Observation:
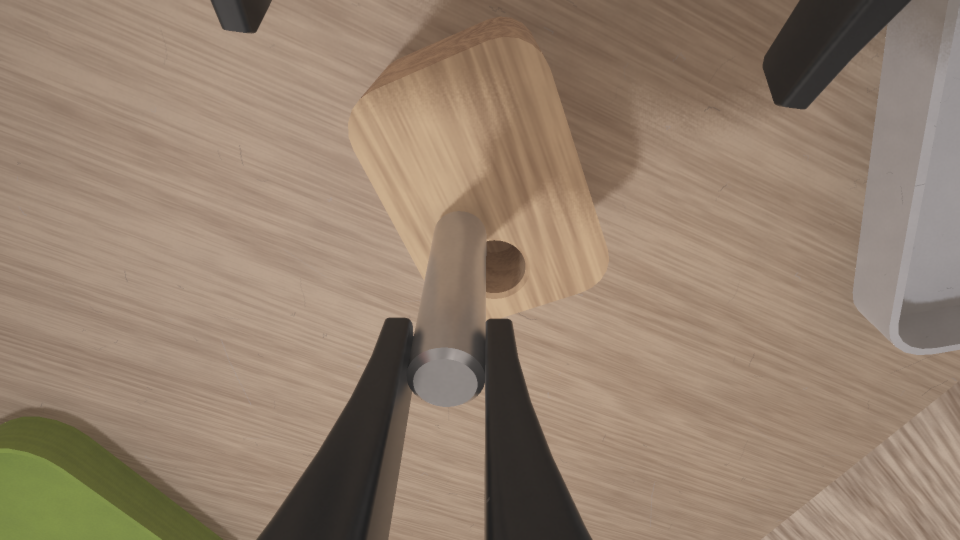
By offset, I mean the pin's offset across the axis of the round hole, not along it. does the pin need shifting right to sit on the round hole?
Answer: yes

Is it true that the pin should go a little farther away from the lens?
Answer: Yes

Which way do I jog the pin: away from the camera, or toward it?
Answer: away

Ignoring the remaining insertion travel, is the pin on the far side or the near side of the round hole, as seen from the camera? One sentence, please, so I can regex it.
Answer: It is on the near side.
